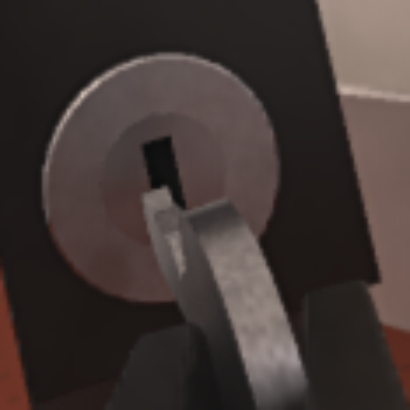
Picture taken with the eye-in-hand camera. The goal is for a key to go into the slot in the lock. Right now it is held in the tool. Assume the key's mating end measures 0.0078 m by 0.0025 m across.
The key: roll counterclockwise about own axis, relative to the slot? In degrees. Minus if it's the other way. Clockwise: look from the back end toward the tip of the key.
1.1
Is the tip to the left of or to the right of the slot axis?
left
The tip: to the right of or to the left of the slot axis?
left
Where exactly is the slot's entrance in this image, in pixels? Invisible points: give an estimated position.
[164, 178]
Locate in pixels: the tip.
[157, 215]
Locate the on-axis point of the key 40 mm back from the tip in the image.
[244, 370]
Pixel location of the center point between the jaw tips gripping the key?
[267, 369]
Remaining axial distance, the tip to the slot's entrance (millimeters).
11.5 mm
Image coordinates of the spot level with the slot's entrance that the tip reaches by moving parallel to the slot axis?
[139, 185]
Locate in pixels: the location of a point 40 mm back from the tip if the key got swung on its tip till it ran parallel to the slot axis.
[248, 365]
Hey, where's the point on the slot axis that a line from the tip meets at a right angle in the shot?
[184, 208]
